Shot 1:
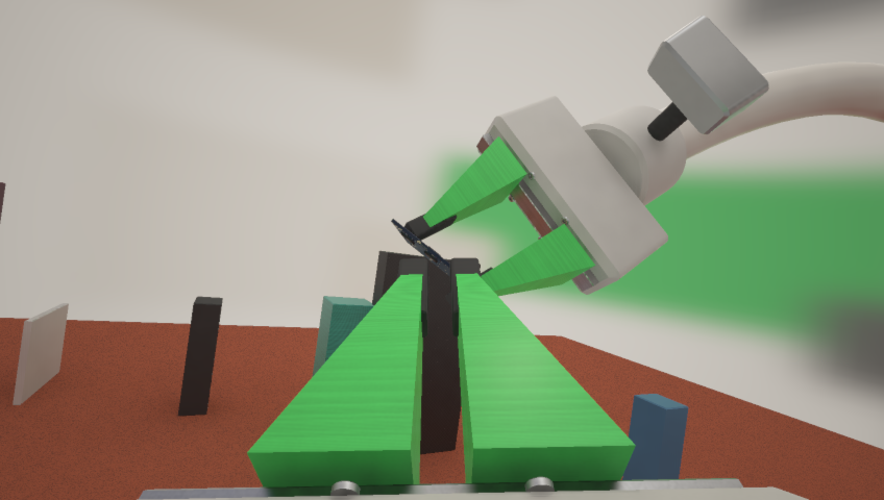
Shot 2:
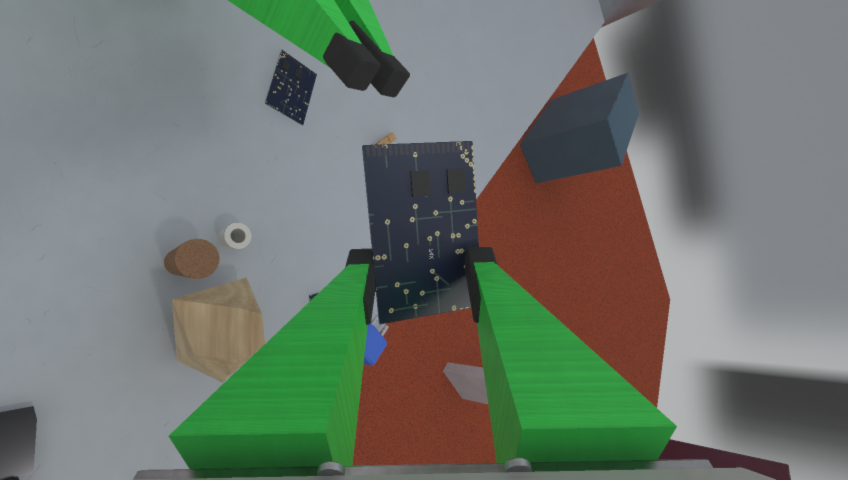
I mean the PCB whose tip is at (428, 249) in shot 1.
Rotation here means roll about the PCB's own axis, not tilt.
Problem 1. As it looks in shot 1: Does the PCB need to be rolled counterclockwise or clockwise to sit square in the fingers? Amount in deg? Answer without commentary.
clockwise, 18 degrees

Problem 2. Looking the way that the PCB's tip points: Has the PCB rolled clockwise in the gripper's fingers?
yes
